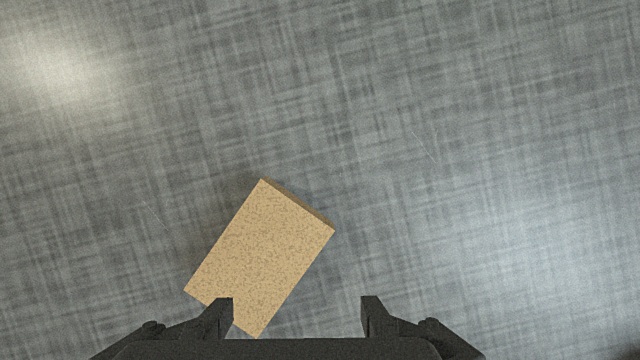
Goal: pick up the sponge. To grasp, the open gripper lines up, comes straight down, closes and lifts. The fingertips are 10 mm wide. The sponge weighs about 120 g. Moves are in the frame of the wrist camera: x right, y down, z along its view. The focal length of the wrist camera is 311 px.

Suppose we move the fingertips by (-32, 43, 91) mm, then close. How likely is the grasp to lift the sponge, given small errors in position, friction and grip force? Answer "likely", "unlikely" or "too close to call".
unlikely

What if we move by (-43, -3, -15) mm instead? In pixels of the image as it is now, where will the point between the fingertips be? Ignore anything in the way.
(183, 315)

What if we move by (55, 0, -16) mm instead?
(438, 325)

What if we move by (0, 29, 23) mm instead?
(300, 345)

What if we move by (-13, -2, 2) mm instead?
(267, 302)

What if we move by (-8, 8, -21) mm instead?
(270, 354)

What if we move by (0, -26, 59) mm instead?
(304, 227)

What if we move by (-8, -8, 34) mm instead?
(286, 267)
